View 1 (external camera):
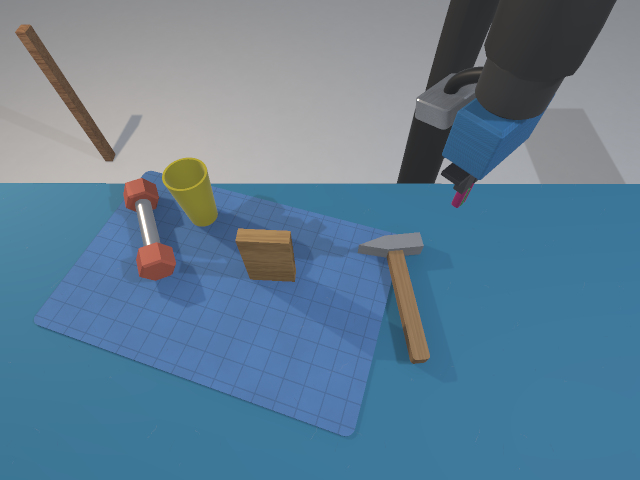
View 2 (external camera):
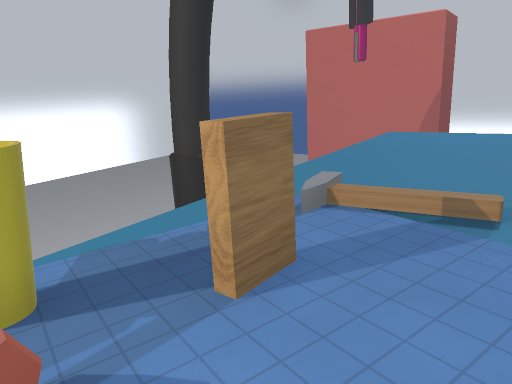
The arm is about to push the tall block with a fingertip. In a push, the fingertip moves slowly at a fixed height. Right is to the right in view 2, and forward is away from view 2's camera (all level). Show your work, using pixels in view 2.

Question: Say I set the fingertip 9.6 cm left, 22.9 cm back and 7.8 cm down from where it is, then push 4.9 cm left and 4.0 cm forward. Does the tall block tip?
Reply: Center of mass: (254, 199)
Path: (298, 179) to (222, 170)
The push is 7.3 cm up, and the edge of the base is 1.0 cm past the center of mass.
Tipping takes table friction over about 0.1, and most tables have more.
Answer: Yes
